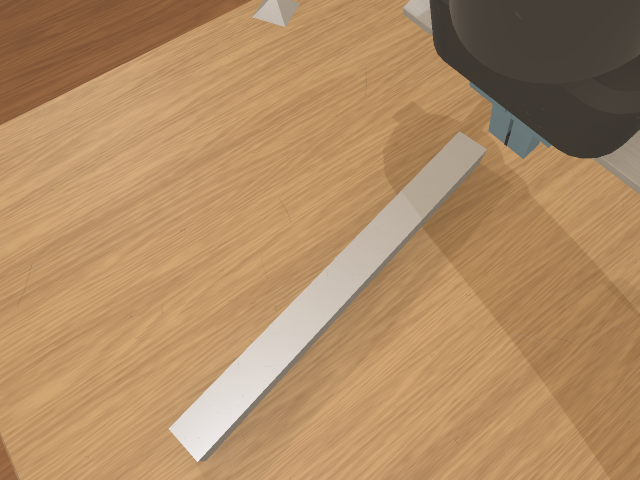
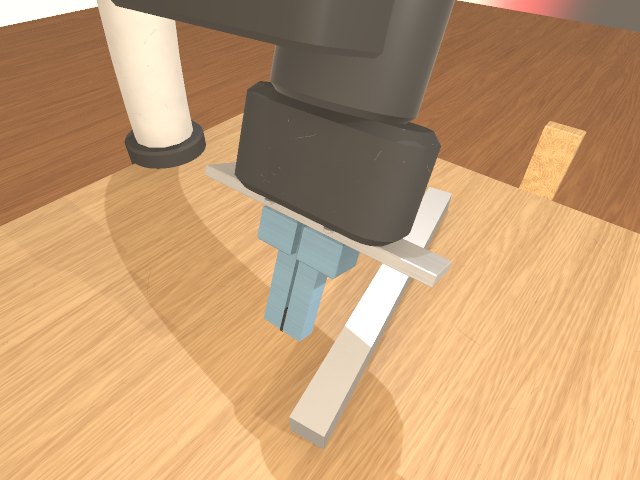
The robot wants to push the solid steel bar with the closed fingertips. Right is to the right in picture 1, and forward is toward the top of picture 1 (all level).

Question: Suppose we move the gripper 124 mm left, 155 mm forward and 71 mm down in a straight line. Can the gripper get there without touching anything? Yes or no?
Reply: No
